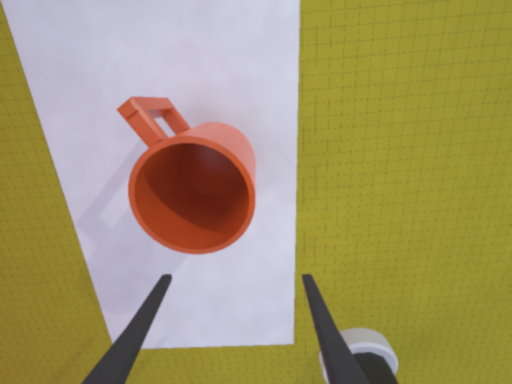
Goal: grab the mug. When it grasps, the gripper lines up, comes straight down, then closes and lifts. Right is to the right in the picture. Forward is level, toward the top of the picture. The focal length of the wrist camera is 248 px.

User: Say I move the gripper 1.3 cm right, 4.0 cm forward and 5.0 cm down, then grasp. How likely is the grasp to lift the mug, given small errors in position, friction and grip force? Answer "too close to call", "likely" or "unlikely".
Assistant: likely
